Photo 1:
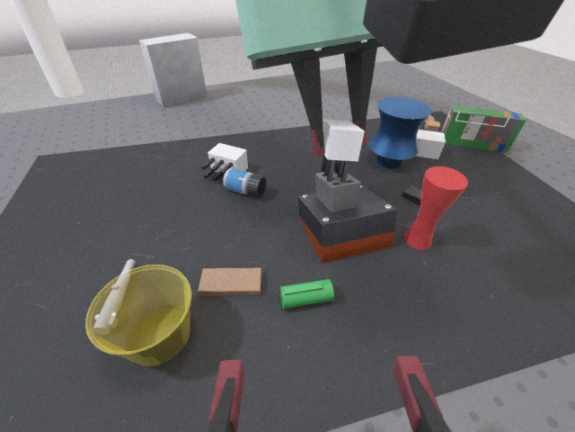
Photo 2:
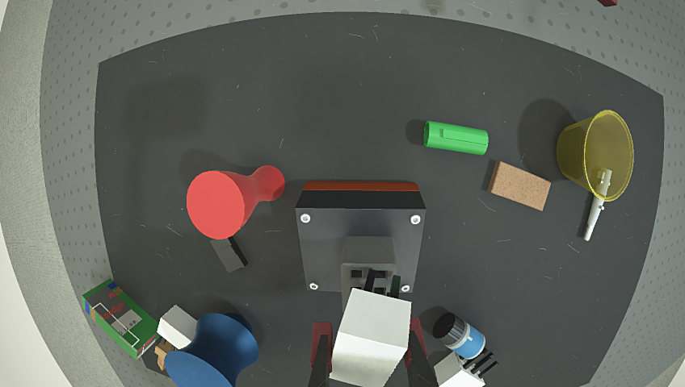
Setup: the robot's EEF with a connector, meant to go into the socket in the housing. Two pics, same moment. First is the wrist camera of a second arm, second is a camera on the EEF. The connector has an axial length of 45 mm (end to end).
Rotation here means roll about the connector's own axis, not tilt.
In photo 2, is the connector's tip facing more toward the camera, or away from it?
away

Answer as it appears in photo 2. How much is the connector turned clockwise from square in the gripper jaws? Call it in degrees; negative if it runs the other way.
11
